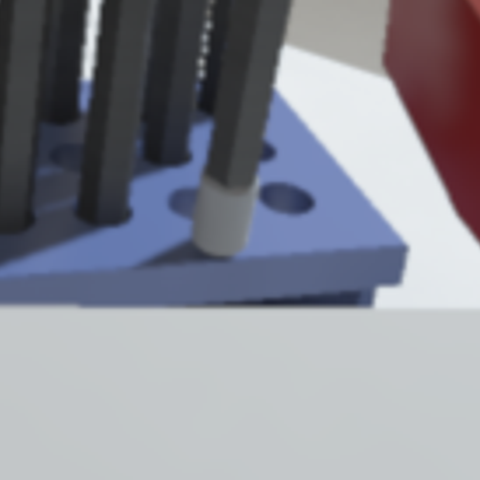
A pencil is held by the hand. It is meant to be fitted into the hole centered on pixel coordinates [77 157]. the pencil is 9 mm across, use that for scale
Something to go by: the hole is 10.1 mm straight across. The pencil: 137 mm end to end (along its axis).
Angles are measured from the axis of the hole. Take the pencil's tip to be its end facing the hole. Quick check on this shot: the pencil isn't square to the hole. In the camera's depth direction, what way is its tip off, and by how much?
Away from the camera, 7°
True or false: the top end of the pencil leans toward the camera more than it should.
True
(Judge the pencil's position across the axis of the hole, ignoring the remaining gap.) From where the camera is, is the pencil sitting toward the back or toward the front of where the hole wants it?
front
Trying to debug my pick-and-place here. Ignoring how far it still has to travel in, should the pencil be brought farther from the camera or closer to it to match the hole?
Farther
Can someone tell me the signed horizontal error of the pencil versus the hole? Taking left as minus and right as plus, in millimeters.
+25 mm
